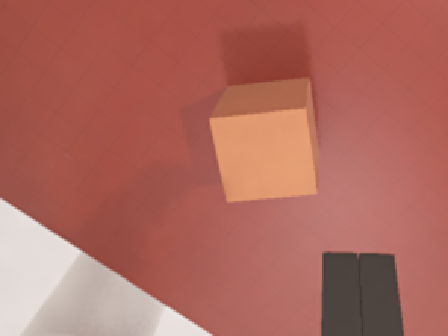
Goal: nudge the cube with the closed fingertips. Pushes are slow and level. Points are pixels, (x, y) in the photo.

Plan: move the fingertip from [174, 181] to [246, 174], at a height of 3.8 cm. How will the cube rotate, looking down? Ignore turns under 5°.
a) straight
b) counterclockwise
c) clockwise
b
